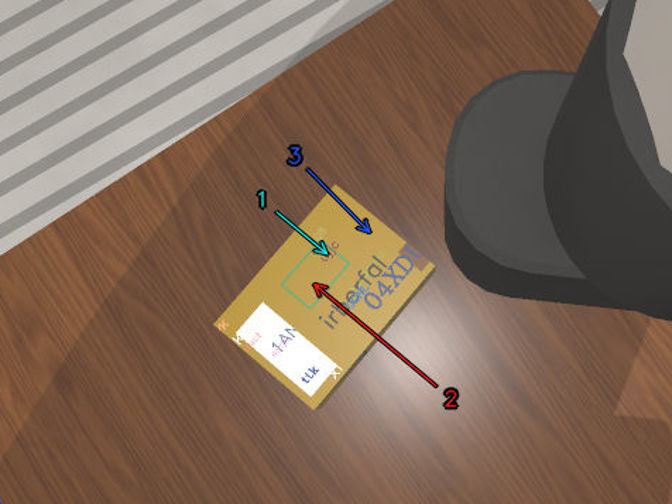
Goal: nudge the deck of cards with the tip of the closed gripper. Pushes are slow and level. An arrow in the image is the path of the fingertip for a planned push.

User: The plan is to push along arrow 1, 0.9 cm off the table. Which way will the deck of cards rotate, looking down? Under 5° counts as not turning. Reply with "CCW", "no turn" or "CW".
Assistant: CW
